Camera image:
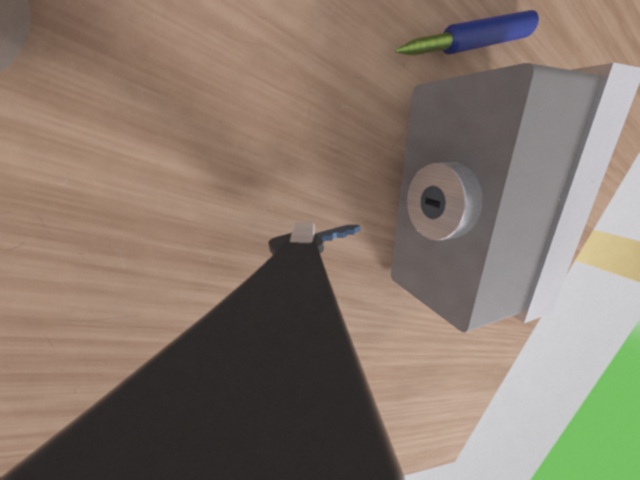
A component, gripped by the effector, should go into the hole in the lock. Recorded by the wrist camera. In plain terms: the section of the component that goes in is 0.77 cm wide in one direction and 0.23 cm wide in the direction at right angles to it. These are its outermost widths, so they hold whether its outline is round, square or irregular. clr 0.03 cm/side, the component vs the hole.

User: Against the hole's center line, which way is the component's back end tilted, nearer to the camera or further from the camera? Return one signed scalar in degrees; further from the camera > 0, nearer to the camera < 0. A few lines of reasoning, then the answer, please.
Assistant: Leading end at [358, 227]
30 mm back along its center line: [293, 245]
If it were straight, that would be at [291, 236]
The difference has a component of 0.3 px nearer to the camera
At about 0.73 px/mm, that's 0.3 / 0.73 = 0.4 mm
Its back end leans asin(0.4 / 30) = 1° that way, so its leading end points further from the camera
So: -1
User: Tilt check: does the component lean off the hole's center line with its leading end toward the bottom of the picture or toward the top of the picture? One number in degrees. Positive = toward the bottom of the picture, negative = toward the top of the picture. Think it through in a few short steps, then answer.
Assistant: Leading end at [358, 227]
30 mm back along its center line: [293, 245]
If it were straight, that would be at [291, 236]
The difference has a component of 9.3 px toward the bottom of the picture
At about 2.59 px/mm, that's 9.3 / 2.59 = 3.6 mm
Its back end leans asin(3.6 / 30) = 7° that way, so its leading end points toward the top of the picture
So: -7
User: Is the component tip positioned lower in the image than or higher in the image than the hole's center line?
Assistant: Lower
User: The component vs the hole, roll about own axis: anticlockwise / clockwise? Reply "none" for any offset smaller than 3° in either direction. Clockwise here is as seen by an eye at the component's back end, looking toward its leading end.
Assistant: none
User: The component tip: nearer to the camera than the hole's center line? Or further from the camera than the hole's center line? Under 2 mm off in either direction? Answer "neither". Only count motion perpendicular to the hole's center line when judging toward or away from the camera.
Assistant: Further
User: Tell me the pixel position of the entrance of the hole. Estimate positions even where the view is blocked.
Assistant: [432, 202]
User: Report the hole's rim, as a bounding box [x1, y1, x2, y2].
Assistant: [424, 197, 440, 208]
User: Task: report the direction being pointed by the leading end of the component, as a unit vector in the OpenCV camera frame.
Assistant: [0.89, -0.25, 0.37]
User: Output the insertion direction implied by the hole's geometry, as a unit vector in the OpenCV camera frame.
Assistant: [0.92, -0.13, 0.37]
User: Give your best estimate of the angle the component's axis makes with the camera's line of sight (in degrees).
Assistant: 60
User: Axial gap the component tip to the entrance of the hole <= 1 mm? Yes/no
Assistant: No
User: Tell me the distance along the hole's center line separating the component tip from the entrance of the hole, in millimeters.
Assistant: 26.3
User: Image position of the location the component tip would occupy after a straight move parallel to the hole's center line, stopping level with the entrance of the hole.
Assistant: [408, 221]
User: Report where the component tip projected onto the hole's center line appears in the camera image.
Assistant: [378, 208]
